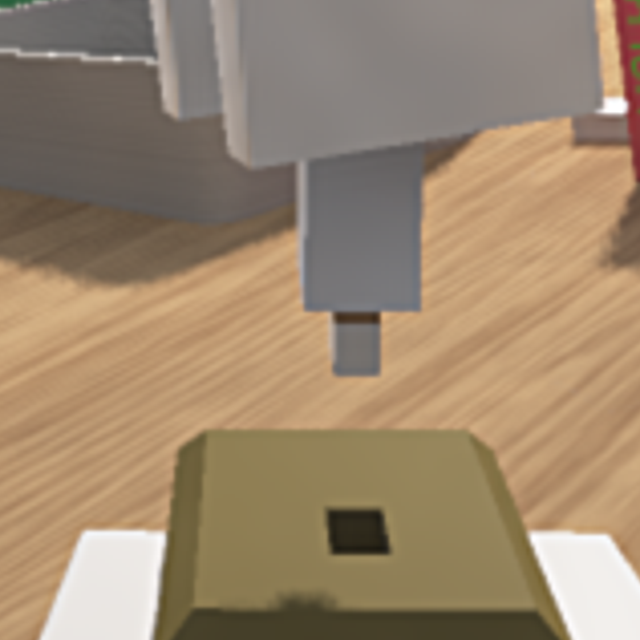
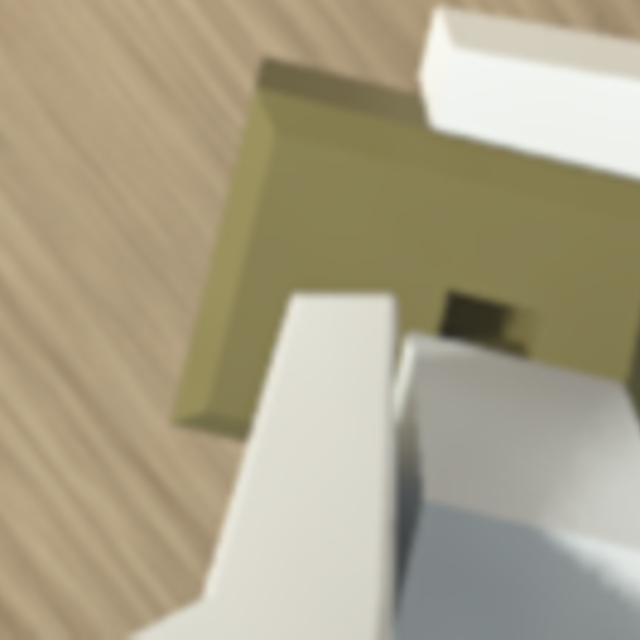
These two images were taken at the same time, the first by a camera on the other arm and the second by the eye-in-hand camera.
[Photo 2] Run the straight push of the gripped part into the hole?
Yes. It's lined up and straight, so slide it straight in.

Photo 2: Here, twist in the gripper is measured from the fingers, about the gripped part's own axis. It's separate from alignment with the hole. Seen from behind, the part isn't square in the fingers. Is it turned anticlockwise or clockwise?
clockwise

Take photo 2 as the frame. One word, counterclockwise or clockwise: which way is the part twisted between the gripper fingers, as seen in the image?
clockwise
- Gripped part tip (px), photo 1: (353, 361)
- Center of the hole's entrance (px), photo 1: (357, 531)
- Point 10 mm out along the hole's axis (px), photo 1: (358, 385)
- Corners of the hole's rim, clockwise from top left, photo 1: (324, 508), (382, 509), (392, 555), (330, 555)
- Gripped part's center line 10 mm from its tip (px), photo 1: (355, 215)
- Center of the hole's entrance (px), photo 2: (488, 327)
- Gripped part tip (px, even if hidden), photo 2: (496, 385)
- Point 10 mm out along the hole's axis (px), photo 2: (498, 372)
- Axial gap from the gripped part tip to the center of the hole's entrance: 11.6 mm
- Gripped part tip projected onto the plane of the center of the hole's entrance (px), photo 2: (485, 331)
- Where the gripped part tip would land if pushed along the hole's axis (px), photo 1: (351, 530)
